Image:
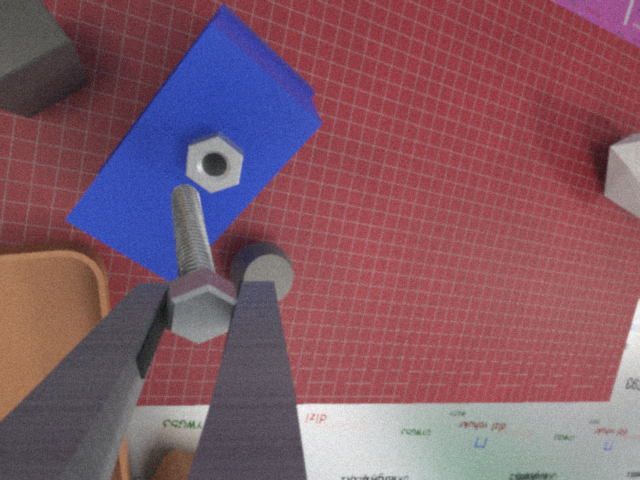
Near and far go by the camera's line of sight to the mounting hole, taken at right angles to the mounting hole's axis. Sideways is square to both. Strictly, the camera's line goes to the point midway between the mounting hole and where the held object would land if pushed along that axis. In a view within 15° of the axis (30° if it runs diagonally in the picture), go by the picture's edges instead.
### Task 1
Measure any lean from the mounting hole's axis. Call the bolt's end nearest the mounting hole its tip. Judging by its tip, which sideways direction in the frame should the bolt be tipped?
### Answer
Right
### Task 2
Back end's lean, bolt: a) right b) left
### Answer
a
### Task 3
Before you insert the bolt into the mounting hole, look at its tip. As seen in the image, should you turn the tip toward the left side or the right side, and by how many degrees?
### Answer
The right side, 11 degrees
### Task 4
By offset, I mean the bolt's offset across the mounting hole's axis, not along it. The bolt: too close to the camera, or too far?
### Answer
Too far
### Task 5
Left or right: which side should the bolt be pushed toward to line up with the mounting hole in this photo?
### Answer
right
